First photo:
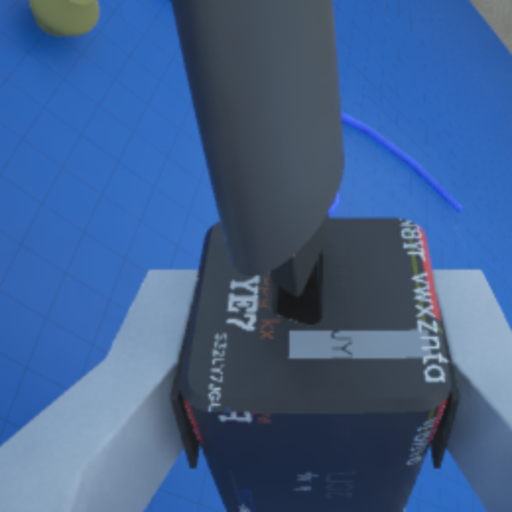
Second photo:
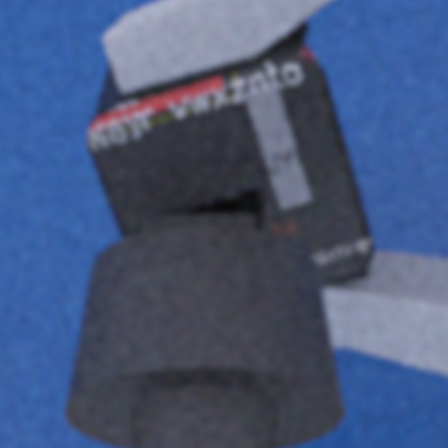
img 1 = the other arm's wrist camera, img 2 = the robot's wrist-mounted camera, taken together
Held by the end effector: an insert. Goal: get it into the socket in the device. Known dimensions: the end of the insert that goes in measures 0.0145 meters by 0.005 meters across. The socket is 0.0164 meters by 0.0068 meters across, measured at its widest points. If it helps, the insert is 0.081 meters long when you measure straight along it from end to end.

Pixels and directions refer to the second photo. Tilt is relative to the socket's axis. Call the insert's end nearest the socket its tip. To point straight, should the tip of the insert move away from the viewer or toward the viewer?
away
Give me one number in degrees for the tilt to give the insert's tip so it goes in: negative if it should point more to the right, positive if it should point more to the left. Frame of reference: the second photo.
+2°
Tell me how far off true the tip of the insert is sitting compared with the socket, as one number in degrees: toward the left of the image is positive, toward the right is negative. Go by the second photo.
-2°
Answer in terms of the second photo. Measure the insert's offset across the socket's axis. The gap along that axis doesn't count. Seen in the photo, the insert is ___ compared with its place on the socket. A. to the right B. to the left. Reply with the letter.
B
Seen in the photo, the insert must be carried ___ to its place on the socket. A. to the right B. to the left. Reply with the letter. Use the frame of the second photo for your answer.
A
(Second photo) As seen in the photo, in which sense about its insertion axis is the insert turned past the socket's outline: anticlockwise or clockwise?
clockwise
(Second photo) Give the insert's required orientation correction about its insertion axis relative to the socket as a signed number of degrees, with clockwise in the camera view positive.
-18°
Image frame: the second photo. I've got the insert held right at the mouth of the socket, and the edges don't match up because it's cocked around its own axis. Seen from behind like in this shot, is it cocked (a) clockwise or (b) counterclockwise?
a
